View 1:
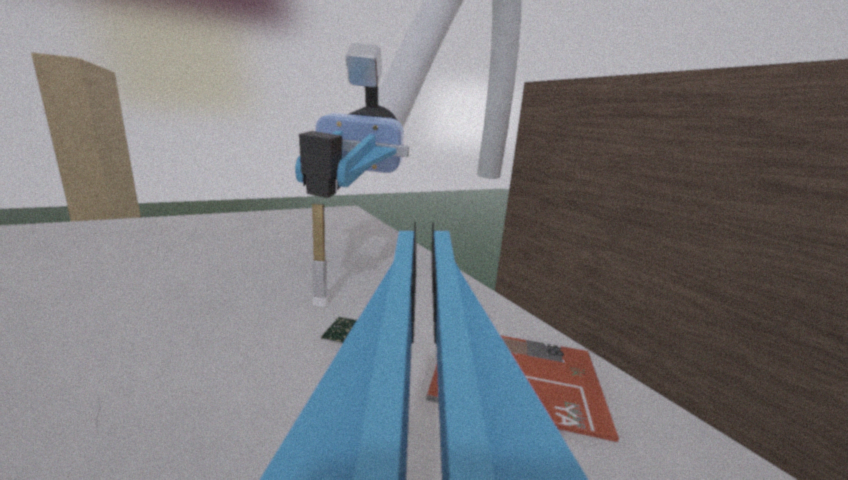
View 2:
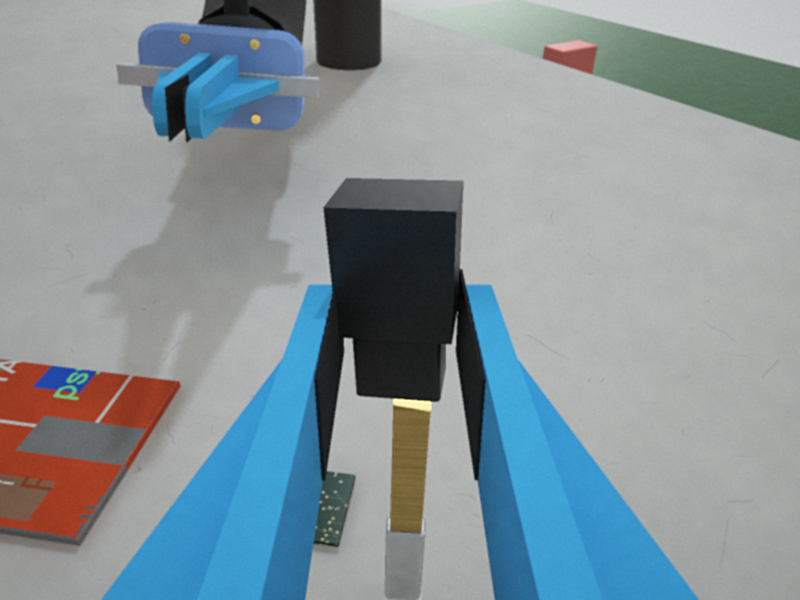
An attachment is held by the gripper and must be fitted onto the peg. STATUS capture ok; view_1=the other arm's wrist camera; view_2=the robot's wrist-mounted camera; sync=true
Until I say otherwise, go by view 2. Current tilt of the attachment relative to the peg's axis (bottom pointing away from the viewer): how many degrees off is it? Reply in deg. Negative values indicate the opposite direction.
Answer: -7
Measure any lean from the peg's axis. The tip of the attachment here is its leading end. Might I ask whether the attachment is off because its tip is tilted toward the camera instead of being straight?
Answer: Yes
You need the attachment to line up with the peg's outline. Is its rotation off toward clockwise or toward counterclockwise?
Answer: It's off toward clockwise.
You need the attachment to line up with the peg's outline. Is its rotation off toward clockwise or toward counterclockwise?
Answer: It's off toward clockwise.
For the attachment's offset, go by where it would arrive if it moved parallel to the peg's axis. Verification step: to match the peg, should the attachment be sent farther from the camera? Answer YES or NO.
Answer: YES
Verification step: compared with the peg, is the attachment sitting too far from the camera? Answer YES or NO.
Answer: NO
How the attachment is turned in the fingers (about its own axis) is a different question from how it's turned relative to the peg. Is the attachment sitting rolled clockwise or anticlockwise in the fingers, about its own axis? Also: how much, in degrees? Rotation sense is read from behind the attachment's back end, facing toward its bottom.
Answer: clockwise, 9 degrees
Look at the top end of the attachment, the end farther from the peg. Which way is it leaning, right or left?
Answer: Left
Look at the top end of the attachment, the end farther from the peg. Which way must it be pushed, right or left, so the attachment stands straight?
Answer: Right
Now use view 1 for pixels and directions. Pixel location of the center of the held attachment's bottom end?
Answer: (321, 193)
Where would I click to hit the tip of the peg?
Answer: (318, 204)
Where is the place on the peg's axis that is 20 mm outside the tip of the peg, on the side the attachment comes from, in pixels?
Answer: (317, 176)
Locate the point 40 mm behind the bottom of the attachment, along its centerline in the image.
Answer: (321, 136)
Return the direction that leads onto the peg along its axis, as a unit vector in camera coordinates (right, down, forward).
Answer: [-0.07, 0.95, 0.31]
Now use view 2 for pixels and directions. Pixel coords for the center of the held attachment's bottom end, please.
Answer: (402, 381)
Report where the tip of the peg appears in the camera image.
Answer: (412, 404)
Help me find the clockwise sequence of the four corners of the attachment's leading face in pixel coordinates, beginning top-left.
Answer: (368, 361), (446, 366), (440, 403), (355, 396)
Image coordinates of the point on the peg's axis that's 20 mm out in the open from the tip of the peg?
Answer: (415, 333)
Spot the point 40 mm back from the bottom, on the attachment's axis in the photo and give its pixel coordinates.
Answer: (397, 201)
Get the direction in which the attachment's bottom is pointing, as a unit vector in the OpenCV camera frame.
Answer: [0.03, 0.88, 0.47]
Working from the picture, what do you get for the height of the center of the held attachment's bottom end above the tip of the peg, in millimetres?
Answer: 7.8 mm
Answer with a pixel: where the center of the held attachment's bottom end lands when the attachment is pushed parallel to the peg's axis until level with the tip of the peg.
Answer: (401, 407)
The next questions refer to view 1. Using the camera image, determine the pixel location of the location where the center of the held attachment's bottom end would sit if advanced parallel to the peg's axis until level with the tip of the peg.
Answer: (321, 204)
